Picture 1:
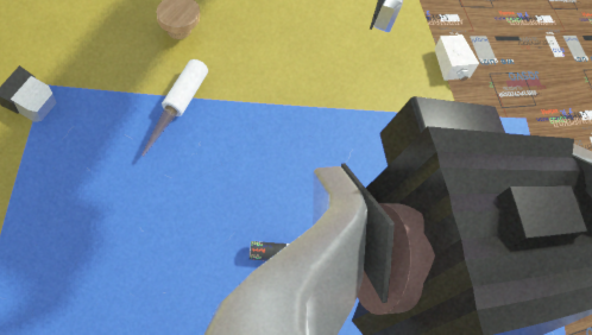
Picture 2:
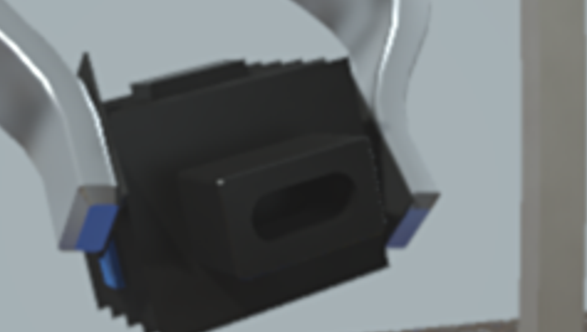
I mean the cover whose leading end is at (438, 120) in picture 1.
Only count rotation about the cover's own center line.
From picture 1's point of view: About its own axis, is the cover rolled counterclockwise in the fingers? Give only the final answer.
No
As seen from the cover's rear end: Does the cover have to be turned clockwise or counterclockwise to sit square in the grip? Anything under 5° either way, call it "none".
Counterclockwise
